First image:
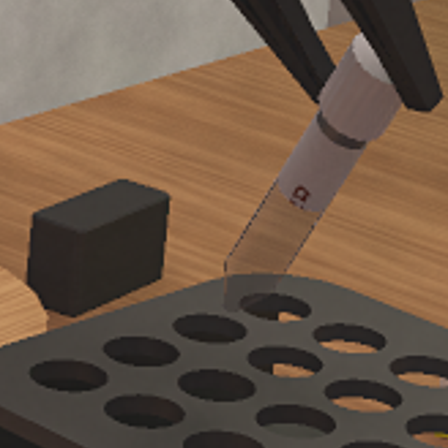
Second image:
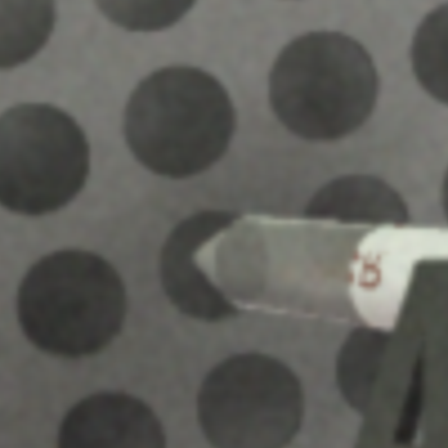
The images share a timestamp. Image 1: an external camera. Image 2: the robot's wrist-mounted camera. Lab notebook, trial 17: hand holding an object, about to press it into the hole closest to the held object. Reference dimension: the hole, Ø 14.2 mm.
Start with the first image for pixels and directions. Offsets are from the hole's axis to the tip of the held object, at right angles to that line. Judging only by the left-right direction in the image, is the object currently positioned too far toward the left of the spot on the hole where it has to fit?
No

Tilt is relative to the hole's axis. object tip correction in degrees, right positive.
19

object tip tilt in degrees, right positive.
-19

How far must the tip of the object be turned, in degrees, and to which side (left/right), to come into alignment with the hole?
19 degrees, right

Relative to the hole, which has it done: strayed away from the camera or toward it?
away

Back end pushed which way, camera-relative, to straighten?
Away from the camera.

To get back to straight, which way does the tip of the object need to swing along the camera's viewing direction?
Toward the camera
